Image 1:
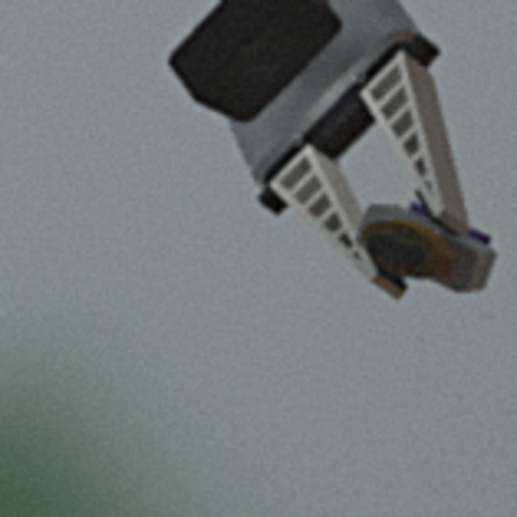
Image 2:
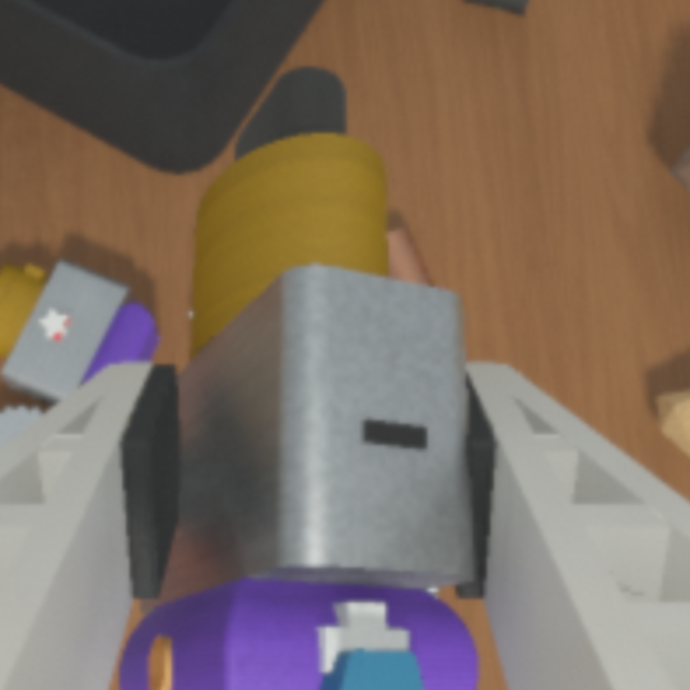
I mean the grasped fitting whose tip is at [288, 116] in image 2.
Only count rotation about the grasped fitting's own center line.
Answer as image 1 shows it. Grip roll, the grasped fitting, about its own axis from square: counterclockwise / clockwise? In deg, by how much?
counterclockwise, 24.5°

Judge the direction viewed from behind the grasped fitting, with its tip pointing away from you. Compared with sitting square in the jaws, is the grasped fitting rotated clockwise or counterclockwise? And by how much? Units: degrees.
clockwise, 24.5°

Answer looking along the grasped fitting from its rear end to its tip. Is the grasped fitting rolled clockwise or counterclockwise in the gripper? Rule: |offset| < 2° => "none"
clockwise

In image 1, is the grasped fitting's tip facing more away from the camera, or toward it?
toward
